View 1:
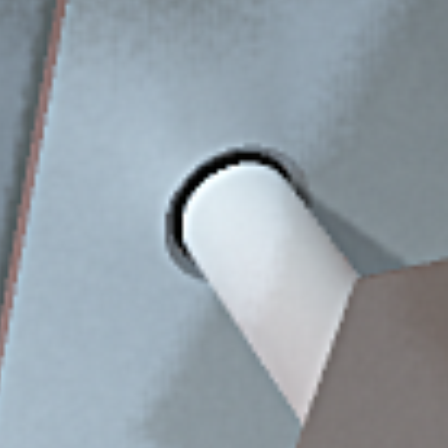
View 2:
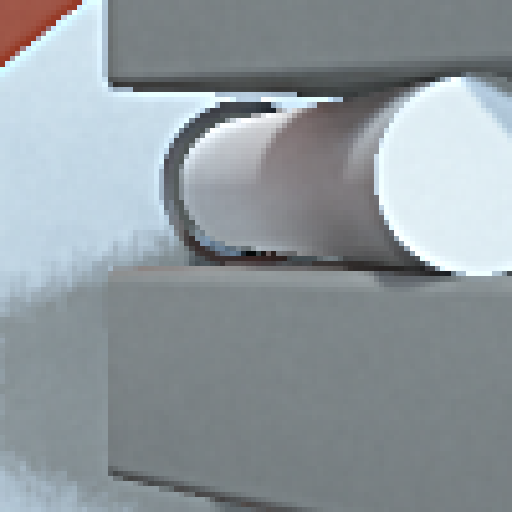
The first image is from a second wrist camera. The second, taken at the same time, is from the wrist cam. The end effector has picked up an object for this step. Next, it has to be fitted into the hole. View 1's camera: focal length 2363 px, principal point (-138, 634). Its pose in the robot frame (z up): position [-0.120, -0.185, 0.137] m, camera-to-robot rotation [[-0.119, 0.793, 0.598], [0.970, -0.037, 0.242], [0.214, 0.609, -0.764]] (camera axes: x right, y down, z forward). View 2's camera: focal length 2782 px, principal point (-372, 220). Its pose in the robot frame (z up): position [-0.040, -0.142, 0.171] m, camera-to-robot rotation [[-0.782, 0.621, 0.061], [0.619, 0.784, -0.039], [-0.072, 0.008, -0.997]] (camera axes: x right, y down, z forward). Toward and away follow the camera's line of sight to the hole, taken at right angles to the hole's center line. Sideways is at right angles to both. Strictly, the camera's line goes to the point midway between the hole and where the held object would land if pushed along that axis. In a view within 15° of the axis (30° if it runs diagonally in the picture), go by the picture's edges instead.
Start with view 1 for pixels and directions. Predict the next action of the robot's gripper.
It's lined up and straight, so slide it straight in.
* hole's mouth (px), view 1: (237, 216)
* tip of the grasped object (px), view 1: (237, 216)
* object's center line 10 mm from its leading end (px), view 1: (296, 300)
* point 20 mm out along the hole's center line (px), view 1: (362, 392)
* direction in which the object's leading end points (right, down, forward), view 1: [-0.21, -0.61, 0.76]
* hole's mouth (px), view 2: (246, 184)
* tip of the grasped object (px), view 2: (246, 183)
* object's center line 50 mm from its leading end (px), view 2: (452, 176)
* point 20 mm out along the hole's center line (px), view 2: (309, 182)
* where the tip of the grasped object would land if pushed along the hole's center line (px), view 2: (246, 183)
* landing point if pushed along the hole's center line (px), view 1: (237, 215)
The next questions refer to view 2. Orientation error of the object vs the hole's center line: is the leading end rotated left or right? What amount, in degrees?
0°
